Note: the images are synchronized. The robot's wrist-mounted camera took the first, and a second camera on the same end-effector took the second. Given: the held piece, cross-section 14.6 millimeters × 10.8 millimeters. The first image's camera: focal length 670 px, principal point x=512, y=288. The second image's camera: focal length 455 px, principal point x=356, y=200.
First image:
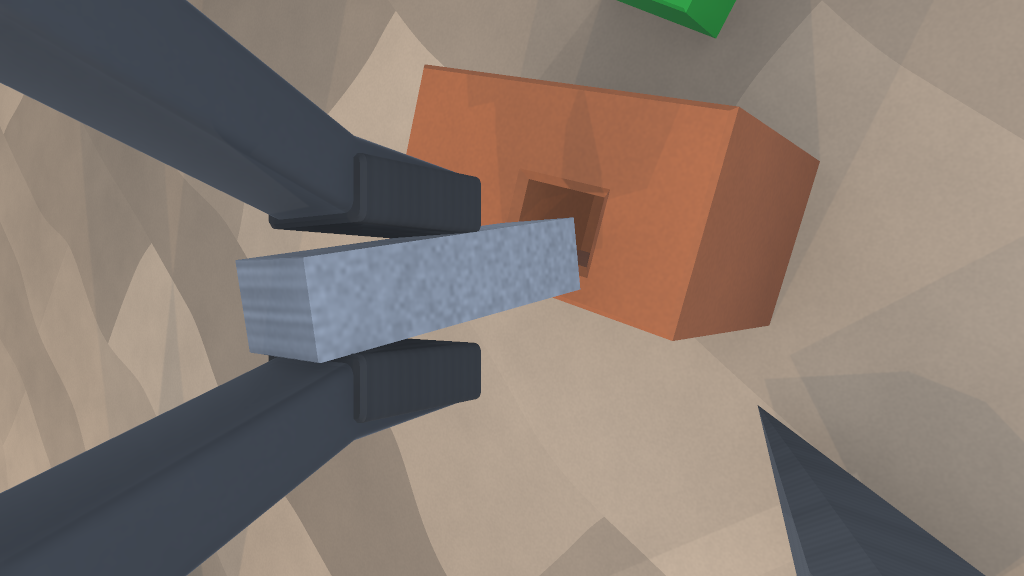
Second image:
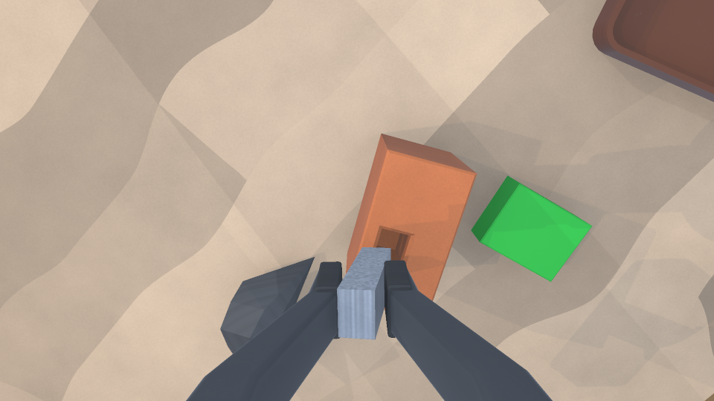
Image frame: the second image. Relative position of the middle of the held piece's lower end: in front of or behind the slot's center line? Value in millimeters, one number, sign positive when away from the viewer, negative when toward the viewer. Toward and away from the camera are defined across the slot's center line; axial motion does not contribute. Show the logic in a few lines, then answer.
The second image: tip at x=376, y=266, slot at x=391, y=251
The first image: tip at x=539, y=254, slot at x=552, y=221
Let g be the gap along the axis, d the offset away from the second image's camera, and s the offset to the right in the second image
s ≈ -6.3 mm
In the second image it looks 4.5 mm out along the axis: 0.37 g + 0.93 d + 0.04 s = 4.5
In the first image it looks 1.1 mm out along the axis: 0.55 g - 0.8 d + 0.25 s = 1.1
Solving: g = 7.8 mm, d = 2.0 mm
Answer: 2.0
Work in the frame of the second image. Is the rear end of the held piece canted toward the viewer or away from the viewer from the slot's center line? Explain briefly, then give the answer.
Tip at x=376, y=266
30 mm back along its center line: x=364, y=295
If it were straight, that would be at x=380, y=304
The difference has a component of 10.0 px toward the viewer
At about 2.89 px/mm, that's 10.0 / 2.89 = 3.5 mm
Its rear end leans asin(3.5 / 30) = 7° that way, so its tip points away from the viewer
Answer: toward
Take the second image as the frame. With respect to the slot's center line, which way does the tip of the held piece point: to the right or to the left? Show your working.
Tip at x=376, y=266
30 mm back along its center line: x=364, y=295
If it were straight, that would be at x=380, y=304
The difference has a component of 14.4 px to the left
At about 3.18 px/mm, that's 14.4 / 3.18 = 4.5 mm
Its rear end leans asin(4.5 / 30) = 9° that way, so its tip points to the right
Answer: right
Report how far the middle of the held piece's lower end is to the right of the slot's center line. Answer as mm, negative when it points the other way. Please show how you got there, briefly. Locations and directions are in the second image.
Tip at x=376, y=266, slot at x=391, y=251
Gap along the axis ≈ 7.8 mm
Pushed straight in, it lands at x=375, y=258
Its miss has a component of 16.0 px to the left
Scale that way ≈ 2.54 px/mm
Offset = 16.0 / 2.54 = 6.3 mm
Answer: -6.3
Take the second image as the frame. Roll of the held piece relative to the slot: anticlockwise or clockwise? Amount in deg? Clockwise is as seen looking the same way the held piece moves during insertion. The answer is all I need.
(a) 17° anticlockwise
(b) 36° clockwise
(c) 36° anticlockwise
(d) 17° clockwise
a
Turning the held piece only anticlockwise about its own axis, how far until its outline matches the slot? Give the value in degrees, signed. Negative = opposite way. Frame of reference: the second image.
-17
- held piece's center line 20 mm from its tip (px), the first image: x=445, y=273
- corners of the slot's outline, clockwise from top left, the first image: x=524, y=177, x=600, y=196, x=582, y=267, x=508, y=243
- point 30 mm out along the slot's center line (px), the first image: x=428, y=203
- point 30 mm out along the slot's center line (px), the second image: x=397, y=284
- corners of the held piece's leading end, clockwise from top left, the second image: x=362, y=247, x=390, y=247, x=390, y=285, x=362, y=283
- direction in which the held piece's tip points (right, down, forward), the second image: [0.17, -0.16, 0.97]
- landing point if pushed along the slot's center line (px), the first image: x=566, y=256
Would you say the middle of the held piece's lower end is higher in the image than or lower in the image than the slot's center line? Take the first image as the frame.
lower
